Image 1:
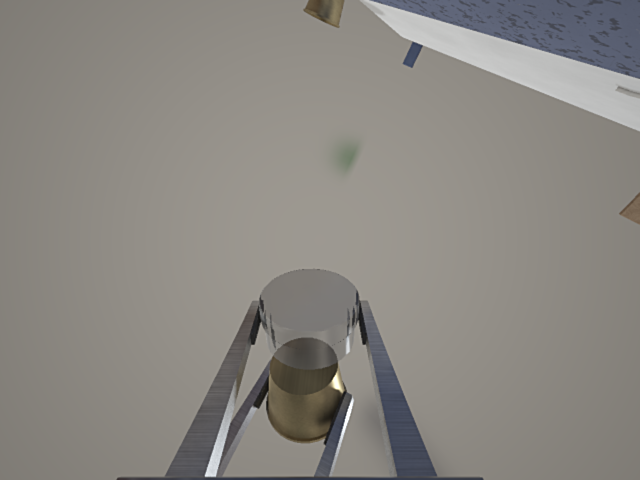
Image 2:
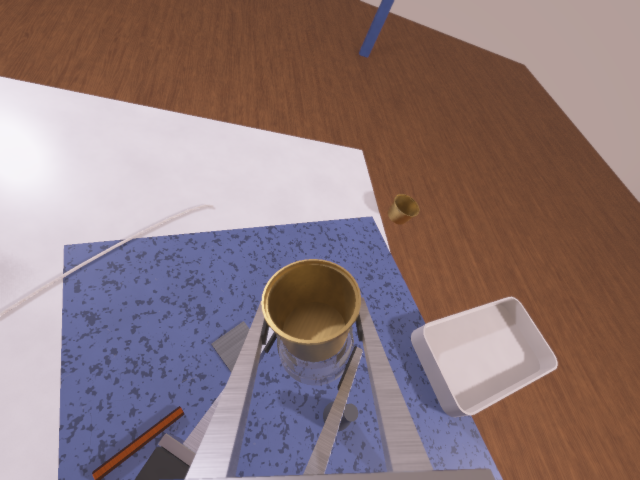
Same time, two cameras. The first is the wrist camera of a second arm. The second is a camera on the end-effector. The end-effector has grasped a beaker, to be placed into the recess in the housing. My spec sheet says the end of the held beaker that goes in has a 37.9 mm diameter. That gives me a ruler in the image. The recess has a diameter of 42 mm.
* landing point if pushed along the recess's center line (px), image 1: (303, 342)
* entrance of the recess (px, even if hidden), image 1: (310, 333)
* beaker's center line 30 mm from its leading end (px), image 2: (311, 300)
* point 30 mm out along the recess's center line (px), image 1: (311, 371)
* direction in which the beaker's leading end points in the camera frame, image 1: [-0.04, -0.87, -0.50]
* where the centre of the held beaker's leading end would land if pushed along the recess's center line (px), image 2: (315, 341)
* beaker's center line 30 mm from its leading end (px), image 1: (307, 396)
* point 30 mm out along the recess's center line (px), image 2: (312, 306)
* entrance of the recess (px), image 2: (314, 330)
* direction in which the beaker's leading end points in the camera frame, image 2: [0.03, 0.70, 0.71]
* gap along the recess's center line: 16 mm
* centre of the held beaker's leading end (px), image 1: (303, 363)
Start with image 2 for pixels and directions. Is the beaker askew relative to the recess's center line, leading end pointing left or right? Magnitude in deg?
right, 0.3°
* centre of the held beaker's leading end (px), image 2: (314, 329)
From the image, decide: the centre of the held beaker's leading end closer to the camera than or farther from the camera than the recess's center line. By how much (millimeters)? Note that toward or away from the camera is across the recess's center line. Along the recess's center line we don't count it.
closer, 7 mm
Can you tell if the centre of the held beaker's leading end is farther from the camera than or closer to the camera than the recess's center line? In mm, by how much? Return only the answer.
closer, 7 mm
